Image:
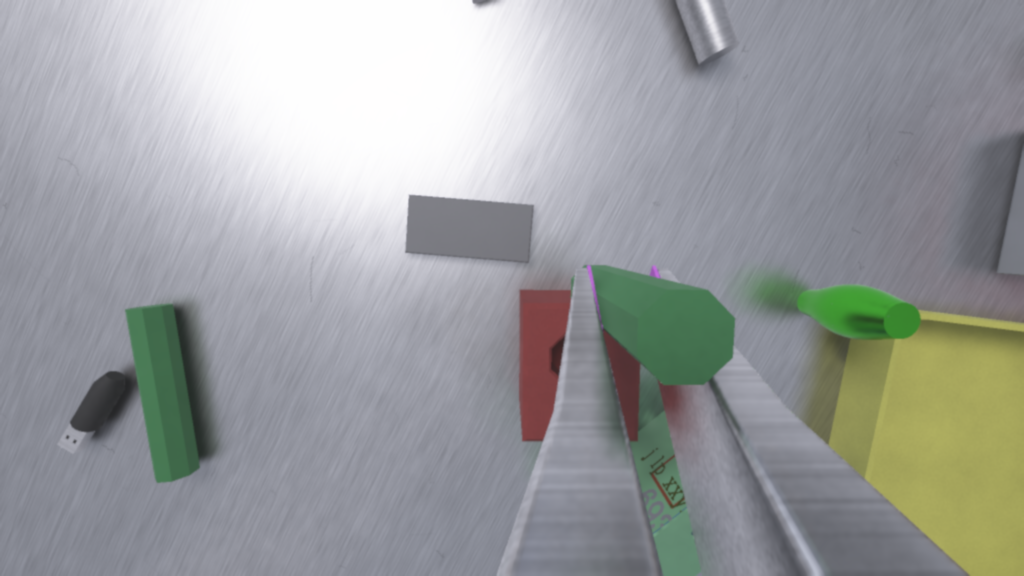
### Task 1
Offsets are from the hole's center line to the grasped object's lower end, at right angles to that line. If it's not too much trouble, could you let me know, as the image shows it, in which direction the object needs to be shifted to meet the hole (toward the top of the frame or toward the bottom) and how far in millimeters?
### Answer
Toward the bottom of the frame, 26.1 mm
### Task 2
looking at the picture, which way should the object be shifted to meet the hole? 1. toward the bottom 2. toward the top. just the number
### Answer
1
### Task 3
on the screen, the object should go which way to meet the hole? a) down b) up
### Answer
a
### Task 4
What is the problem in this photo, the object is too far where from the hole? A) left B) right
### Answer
B
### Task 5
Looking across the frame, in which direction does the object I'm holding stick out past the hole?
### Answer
To the right.
